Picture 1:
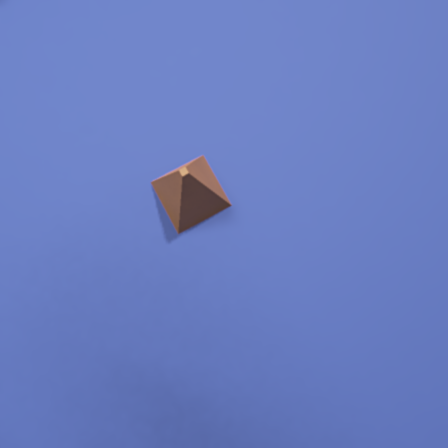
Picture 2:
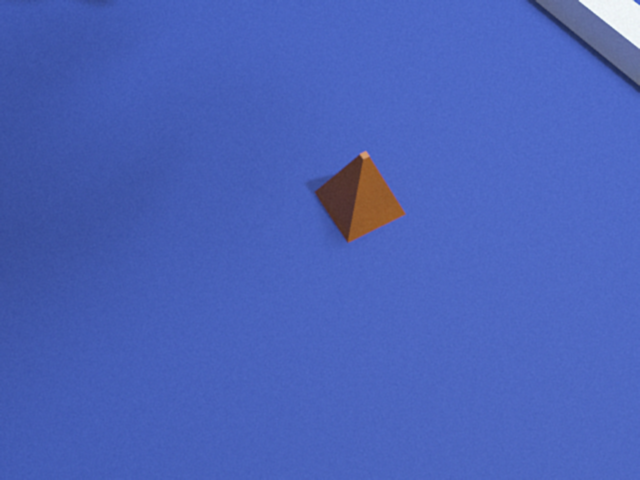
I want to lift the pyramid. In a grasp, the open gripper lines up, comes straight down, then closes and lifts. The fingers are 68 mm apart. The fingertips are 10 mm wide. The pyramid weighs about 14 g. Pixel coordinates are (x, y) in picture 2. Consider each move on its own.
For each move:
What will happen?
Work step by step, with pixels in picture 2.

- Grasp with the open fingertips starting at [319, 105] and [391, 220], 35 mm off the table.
Way in: clear.
The fingers overlap it by 5 mm from their tips.
Width at the pads: 6 mm
Once gripped, the pads press on it about 20° from head-on.
Weight: about 14 g
Center of mass: [361, 190], 1 mm horizontally from the middle of where it's gripped
The pads can hold that.
Answer: It's held firmly, and lifts cleanly.

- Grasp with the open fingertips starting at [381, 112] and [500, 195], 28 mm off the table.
Way in: clear.
Between the pads: nothing. They close 18 mm to the side of it.
Answer: The fingers miss it, and close on air.

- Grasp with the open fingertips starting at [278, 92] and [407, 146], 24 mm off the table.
Way in: clear.
Between the pads: nothing. They close 9 mm to the side of it.
Answer: The fingers miss it, and close on air.
